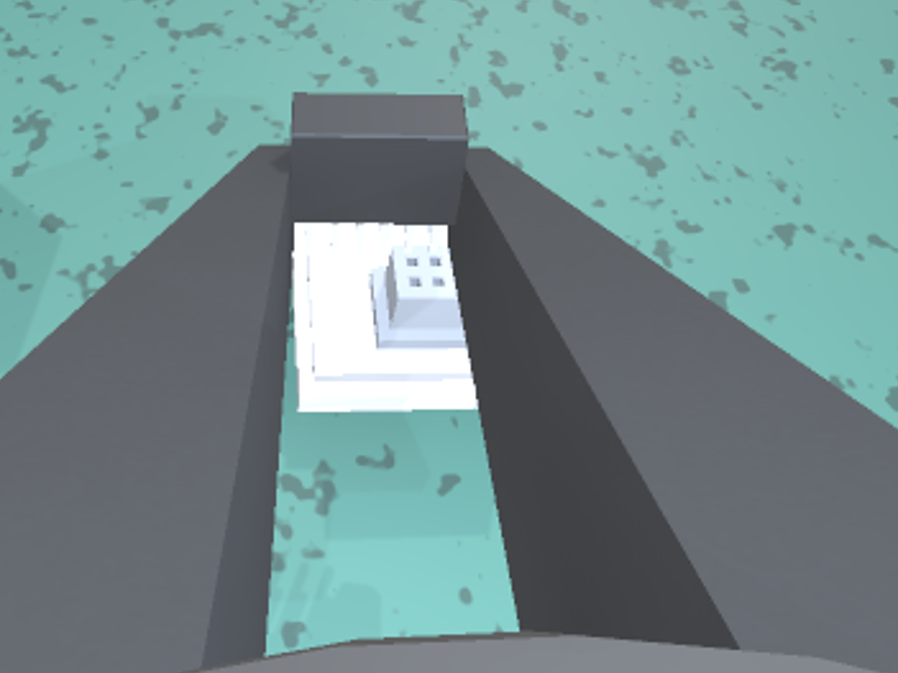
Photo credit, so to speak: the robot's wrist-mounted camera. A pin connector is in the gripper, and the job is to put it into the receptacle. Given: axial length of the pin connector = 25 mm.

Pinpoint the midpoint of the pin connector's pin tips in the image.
[370, 239]

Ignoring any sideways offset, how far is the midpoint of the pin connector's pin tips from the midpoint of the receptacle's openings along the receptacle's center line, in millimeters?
7 mm

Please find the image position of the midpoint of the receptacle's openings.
[471, 270]

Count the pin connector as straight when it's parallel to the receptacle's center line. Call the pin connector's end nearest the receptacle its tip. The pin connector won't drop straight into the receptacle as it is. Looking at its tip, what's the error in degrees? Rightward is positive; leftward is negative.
+5°

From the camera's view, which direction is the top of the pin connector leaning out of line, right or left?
Left

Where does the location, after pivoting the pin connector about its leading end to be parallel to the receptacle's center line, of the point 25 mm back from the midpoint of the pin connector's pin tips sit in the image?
[393, 123]

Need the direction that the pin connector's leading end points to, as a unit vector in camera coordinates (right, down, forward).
[0.00, 0.72, 0.70]

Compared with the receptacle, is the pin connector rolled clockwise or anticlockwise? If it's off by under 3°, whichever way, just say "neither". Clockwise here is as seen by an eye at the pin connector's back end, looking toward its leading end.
Clockwise

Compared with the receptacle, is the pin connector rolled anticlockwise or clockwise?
Clockwise

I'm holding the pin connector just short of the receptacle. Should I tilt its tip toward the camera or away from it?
Away from the camera.

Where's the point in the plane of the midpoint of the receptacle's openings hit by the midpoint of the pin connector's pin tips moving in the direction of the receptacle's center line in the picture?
[365, 267]

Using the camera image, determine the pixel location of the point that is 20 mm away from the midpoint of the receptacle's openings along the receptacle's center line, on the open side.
[499, 188]

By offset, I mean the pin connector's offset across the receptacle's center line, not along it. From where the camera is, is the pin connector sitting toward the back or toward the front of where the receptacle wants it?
front

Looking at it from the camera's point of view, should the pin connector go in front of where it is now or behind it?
behind

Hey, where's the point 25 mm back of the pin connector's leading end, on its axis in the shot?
[378, 114]
